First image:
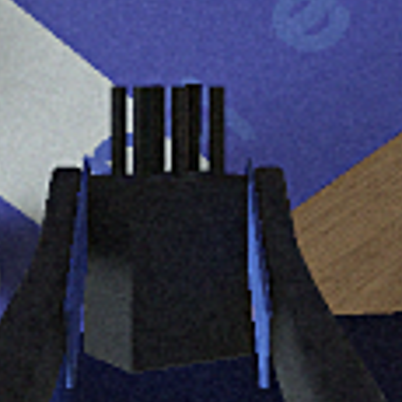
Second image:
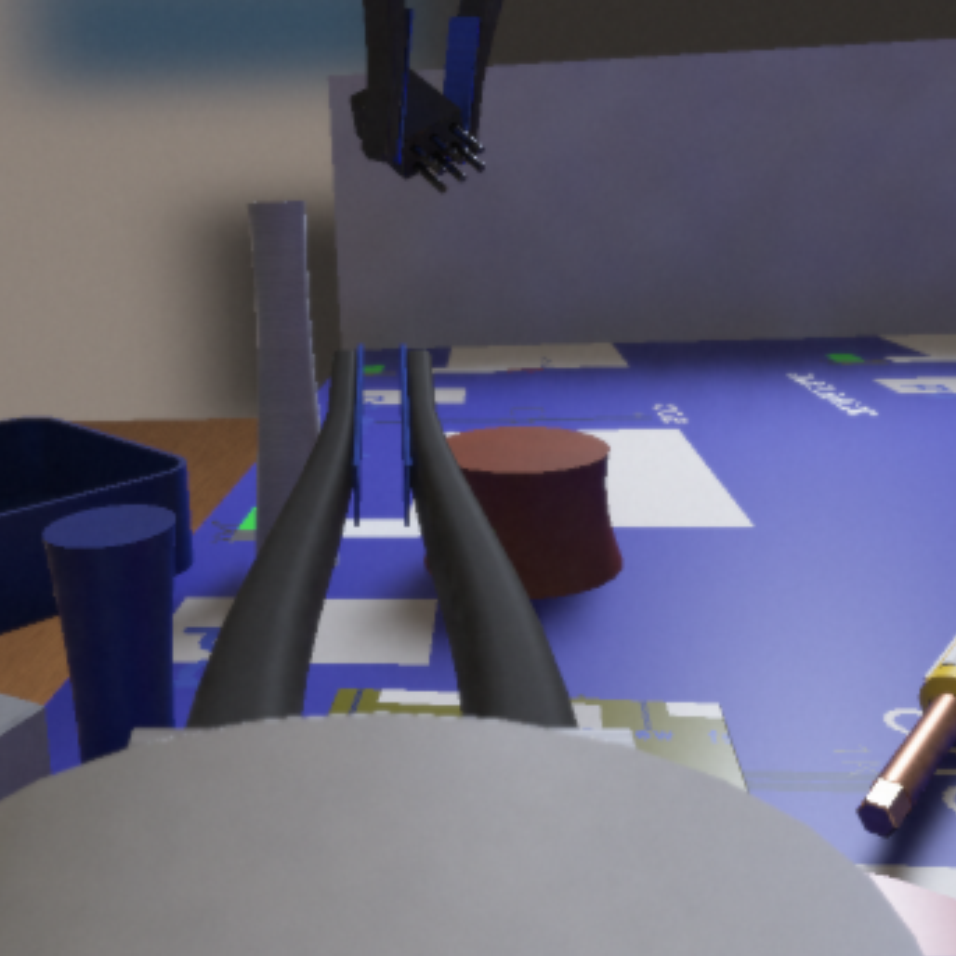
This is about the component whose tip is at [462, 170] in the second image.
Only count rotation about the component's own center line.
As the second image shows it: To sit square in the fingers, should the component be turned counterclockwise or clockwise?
clockwise
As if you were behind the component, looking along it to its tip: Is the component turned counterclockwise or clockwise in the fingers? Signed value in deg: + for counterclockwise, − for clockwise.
-31
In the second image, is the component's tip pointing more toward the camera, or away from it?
toward
